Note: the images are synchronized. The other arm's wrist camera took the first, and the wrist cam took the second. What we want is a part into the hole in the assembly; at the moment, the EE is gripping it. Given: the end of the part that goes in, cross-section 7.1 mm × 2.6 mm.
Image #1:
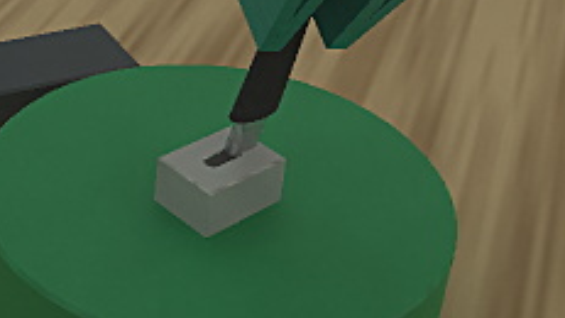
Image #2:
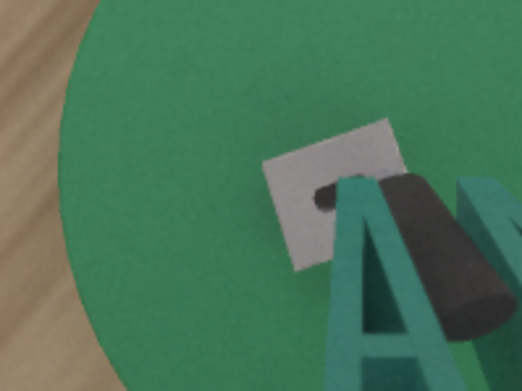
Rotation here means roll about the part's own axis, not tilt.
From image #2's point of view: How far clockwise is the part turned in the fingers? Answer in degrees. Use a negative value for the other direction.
-20
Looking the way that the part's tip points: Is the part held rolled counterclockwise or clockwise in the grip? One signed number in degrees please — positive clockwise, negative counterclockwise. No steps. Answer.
-20
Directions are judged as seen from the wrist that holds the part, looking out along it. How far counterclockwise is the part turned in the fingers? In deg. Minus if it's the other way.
20
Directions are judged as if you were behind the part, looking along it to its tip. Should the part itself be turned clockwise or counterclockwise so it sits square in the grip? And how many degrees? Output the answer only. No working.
clockwise, 20 deg
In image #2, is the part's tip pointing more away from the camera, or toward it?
away
